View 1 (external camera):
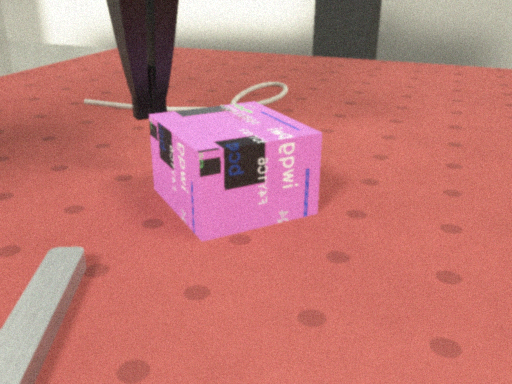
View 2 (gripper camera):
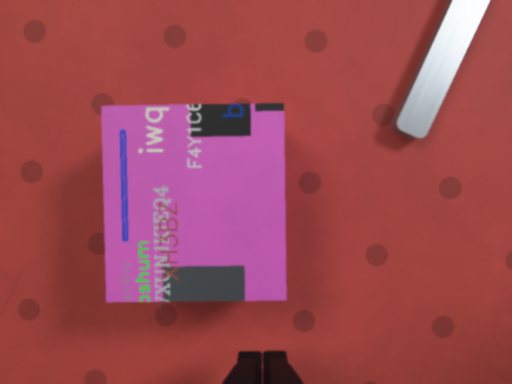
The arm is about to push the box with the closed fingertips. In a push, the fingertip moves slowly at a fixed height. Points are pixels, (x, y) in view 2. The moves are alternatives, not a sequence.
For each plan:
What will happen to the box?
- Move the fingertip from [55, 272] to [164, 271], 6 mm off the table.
It slides, and turns counterclockwise by about 20° (seen from above).
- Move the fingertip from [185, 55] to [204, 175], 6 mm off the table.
It slides along with almost no turn.
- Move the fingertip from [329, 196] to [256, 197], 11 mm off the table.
It slides along with almost no turn.
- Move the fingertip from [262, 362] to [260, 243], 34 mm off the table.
It slides, and turns counterclockwise by about 15° (seen from above).
